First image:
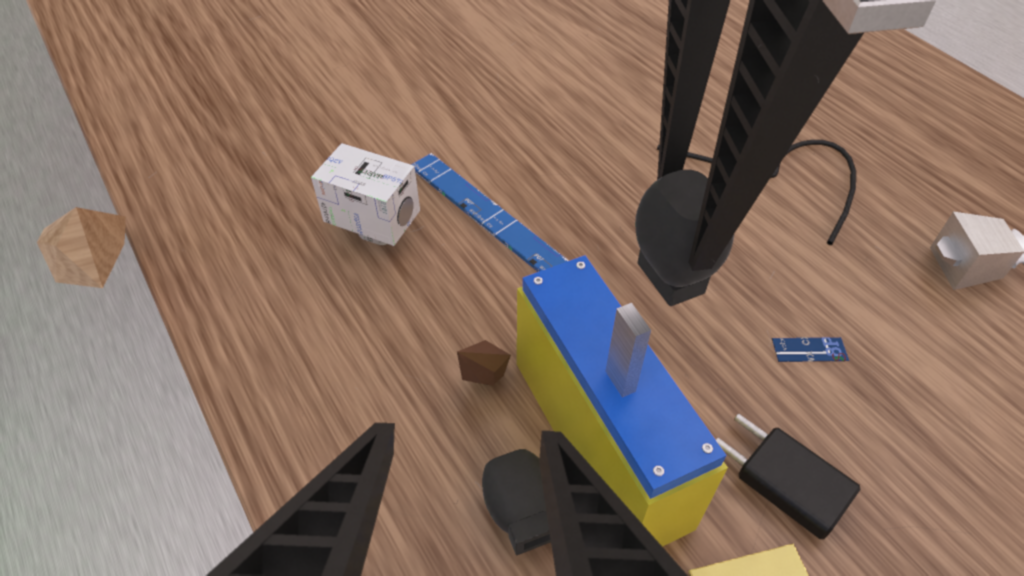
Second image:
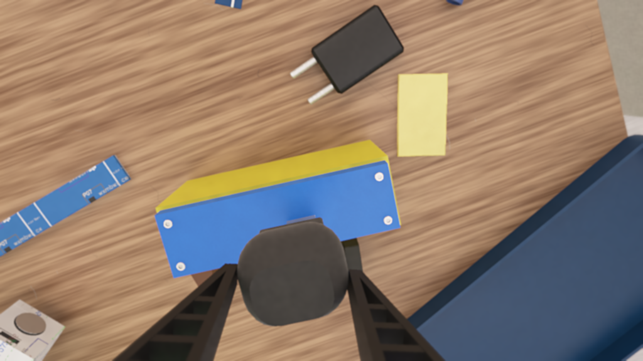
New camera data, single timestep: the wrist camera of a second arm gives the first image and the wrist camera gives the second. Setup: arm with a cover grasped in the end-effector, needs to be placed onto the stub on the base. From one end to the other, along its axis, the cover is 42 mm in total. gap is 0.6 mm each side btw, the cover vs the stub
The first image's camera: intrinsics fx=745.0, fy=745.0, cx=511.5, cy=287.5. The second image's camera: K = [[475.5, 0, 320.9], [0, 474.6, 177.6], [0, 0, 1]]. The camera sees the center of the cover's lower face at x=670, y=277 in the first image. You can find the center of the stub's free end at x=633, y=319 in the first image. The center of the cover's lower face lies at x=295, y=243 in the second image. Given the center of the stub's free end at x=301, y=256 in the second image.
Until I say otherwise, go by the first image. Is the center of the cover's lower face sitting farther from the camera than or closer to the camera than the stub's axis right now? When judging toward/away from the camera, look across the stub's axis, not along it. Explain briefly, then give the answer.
The first image: leading end at x=670, y=277, stub at x=633, y=319
The second image: leading end at x=295, y=243, stub at x=301, y=256
Let g be the gap along the axis, d the offset away from the first image's camera, and s the offset to the right in the first image
s ≈ 9.7 mm
In the first image it looks 17.7 mm out along the axis: 0.61 g + 0.79 d - 0.02 s = 17.7
In the second image it looks -4.7 mm out along the axis: 0.36 g - 0.44 d - 0.82 s = -4.7
Solving: g = 18.9 mm, d = 8.1 mm
Final answer: Farther
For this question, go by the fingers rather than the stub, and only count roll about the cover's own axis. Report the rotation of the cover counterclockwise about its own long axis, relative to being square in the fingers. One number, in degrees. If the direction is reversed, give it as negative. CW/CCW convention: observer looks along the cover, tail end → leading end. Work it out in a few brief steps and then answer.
Across its leading end, its midline runs from x=652, y=284 to x=688, y=270
Square in the fingers, that would run from x=649, y=280 to x=691, y=275
So it's rolled about 16° counterclockwise
Final answer: 16
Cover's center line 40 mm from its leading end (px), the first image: x=691, y=198
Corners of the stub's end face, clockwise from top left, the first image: x=616, y=308, x=631, y=302, x=651, y=330, x=636, y=336
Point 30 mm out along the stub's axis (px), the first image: x=644, y=267
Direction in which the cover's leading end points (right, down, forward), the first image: [0.00, 0.63, 0.78]
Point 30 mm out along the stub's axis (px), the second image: x=301, y=288
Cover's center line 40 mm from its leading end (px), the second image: x=292, y=291
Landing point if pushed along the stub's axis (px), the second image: x=296, y=227
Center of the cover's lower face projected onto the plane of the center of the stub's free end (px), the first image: x=662, y=309
